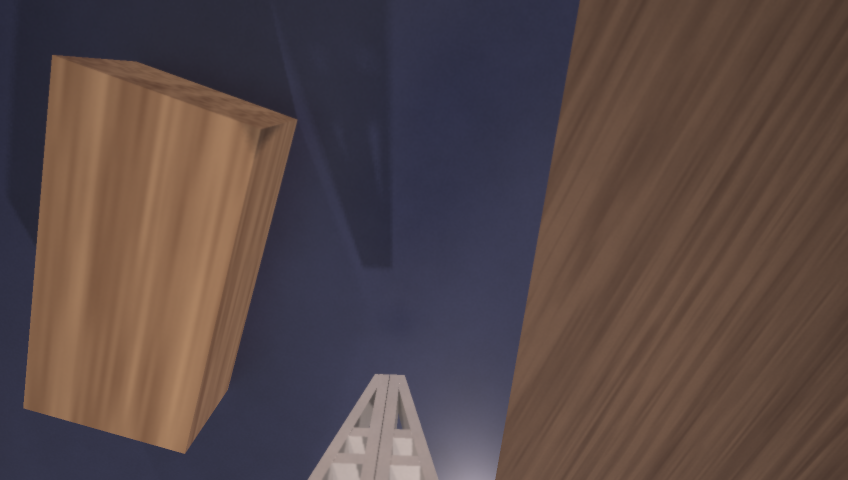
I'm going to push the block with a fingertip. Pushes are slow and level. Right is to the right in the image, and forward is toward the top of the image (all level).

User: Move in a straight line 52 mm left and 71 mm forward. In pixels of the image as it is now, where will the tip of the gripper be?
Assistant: [190, 161]

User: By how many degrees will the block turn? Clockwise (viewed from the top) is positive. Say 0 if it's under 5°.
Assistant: -25

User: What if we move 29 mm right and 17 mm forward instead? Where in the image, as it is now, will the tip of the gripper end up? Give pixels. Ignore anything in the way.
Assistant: [483, 340]

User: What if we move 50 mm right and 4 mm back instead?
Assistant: [547, 397]

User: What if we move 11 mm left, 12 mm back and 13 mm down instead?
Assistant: [362, 392]
